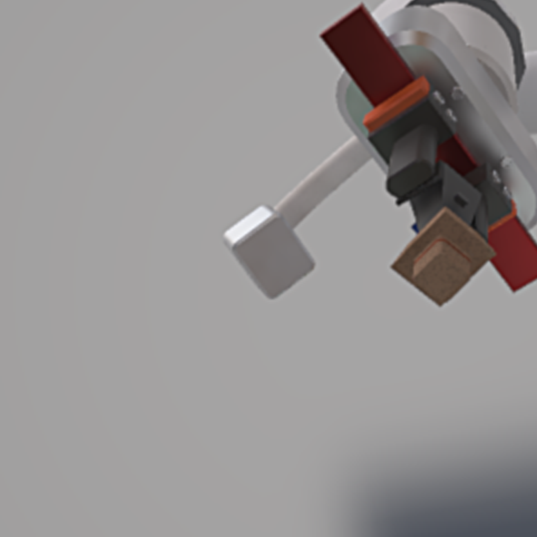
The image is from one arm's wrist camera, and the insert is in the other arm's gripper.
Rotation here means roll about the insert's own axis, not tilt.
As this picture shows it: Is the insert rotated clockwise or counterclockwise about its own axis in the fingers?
counterclockwise

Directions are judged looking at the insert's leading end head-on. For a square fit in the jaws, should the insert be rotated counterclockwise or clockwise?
clockwise

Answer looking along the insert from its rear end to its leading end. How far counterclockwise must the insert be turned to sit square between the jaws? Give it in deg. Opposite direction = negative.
13

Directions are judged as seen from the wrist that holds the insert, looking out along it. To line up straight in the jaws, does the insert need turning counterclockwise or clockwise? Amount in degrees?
counterclockwise, 13 deg
